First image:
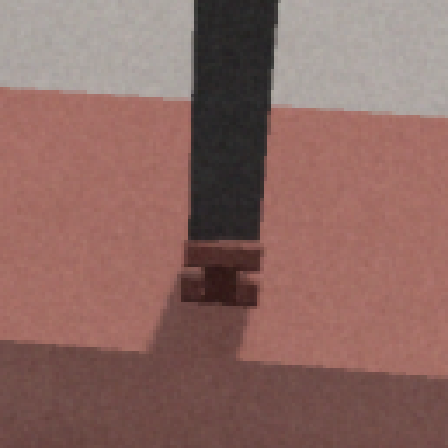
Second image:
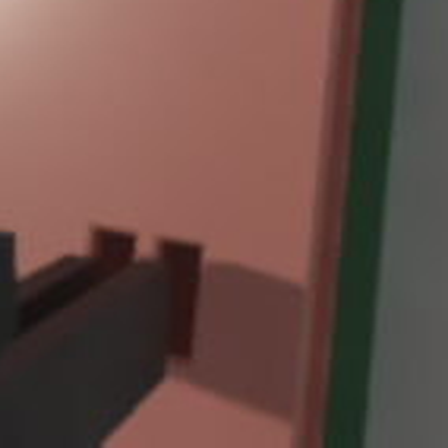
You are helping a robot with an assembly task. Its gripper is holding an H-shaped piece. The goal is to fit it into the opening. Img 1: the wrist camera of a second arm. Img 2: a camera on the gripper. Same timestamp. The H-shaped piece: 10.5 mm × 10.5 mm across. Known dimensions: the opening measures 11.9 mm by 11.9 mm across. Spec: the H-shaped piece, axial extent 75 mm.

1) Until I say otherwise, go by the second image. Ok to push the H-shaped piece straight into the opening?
No. Turn the H-shaped piece 5 degrees clockwise, as seen from its tail end. Then guide it straight in.
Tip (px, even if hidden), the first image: (223, 218)
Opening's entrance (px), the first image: (220, 273)
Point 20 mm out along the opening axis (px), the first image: (225, 177)
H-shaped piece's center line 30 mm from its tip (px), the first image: (232, 57)
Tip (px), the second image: (116, 314)
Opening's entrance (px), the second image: (140, 297)
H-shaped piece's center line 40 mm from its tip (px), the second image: (9, 395)
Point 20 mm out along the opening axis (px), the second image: (99, 328)
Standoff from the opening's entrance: 12 mm
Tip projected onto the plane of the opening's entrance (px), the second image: (139, 296)
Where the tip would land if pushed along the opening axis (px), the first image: (220, 273)
